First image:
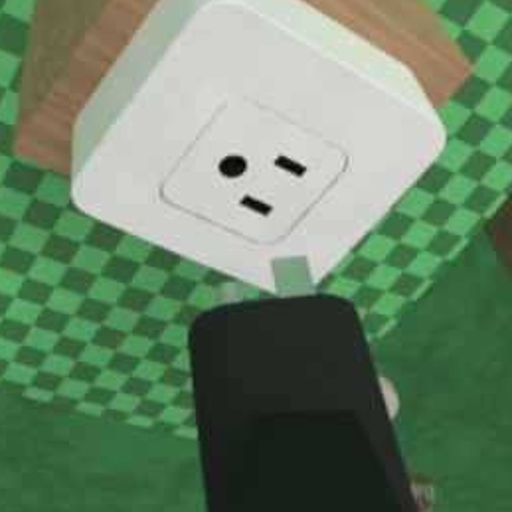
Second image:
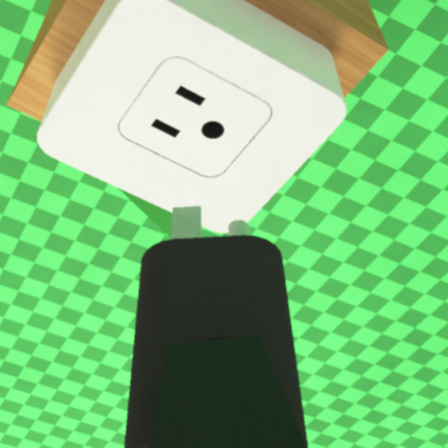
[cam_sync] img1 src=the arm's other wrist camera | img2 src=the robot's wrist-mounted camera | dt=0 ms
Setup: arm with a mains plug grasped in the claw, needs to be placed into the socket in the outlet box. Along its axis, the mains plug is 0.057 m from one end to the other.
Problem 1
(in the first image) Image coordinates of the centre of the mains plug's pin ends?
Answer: (259, 286)
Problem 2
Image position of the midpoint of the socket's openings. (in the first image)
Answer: (254, 177)
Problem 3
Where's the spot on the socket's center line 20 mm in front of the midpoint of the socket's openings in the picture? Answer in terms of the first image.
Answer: (270, 238)
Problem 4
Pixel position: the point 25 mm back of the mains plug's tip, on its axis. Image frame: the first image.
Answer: (281, 394)
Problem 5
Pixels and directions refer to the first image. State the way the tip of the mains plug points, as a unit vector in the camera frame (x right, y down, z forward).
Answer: [-0.14, -0.55, 0.83]
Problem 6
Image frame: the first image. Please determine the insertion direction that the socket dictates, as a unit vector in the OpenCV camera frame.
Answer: [-0.16, -0.54, 0.83]
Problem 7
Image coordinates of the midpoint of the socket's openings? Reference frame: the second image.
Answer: (194, 120)
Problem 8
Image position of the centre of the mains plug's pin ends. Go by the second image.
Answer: (212, 227)
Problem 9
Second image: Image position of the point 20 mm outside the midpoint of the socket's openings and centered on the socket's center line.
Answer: (192, 170)
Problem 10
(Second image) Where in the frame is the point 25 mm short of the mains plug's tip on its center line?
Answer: (214, 320)
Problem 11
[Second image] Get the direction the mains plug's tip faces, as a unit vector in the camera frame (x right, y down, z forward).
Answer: [0.01, -0.54, 0.84]
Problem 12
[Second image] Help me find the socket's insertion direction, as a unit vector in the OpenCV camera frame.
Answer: [0.03, -0.55, 0.84]
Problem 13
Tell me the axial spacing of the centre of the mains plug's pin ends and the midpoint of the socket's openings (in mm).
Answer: 36.0 mm
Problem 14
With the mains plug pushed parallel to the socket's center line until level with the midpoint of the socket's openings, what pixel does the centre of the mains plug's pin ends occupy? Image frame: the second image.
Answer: (212, 129)
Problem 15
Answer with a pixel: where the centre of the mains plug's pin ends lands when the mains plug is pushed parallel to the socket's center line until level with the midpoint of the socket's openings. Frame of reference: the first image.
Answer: (233, 167)
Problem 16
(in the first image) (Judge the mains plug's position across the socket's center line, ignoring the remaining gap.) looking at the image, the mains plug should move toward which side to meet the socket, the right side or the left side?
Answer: the right side
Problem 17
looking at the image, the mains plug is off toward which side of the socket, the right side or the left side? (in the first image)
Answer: the left side
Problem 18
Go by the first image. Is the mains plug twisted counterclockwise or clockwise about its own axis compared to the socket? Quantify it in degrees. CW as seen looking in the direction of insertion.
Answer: Counterclockwise, 37°
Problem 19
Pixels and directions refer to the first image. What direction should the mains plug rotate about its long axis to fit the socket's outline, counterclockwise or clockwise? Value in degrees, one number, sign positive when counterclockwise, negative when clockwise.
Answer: -37
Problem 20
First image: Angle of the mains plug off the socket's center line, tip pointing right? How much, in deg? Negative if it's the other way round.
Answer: 1
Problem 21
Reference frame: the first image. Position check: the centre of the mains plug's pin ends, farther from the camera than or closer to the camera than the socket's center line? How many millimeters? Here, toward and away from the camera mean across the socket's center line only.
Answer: Closer, 3.9 mm
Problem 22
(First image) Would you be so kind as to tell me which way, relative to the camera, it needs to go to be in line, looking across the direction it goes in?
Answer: Away from the camera
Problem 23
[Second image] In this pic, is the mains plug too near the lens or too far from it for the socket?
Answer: Too far
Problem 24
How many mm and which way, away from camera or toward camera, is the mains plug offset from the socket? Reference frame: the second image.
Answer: 2.7 mm away from the camera.
